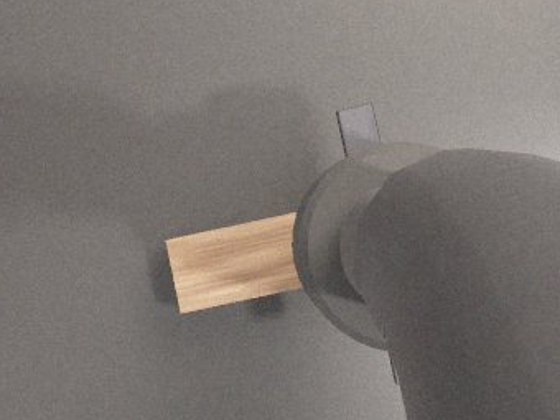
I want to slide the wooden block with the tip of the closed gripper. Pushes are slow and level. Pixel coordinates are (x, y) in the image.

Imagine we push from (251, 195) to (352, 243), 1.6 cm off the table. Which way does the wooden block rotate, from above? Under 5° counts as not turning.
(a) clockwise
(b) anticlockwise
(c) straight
a
